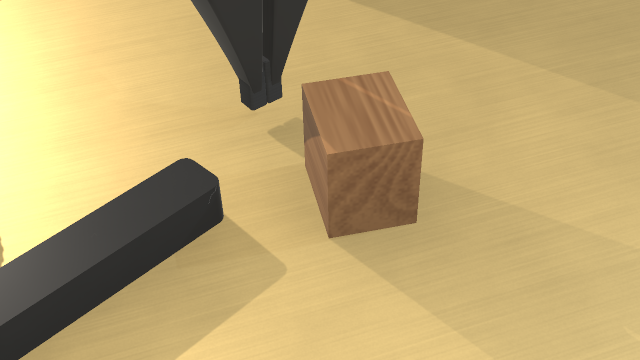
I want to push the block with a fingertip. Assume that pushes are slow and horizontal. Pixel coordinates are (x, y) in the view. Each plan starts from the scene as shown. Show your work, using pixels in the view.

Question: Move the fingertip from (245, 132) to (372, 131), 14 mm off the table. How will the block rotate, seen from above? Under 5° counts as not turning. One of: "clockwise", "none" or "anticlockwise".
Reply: Center of mass: (359, 153)
Looking along the push, its line passes 22 mm left of the center of mass.
Pushing on the left turns it clockwise.
Answer: clockwise

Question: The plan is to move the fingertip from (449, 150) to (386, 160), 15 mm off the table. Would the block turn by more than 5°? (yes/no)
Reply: Center of mass: (359, 153)
The line of the push goes through the center of mass.
That leaves almost no lever to turn it.
Answer: no

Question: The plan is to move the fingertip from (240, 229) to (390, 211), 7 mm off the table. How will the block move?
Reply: Center of mass: (359, 153)
Looking along the push, its line passes 20 mm right of the center of mass.
Pushing on the right turns it counterclockwise.
Answer: It slides, and turns counterclockwise by about 65° (seen from above).
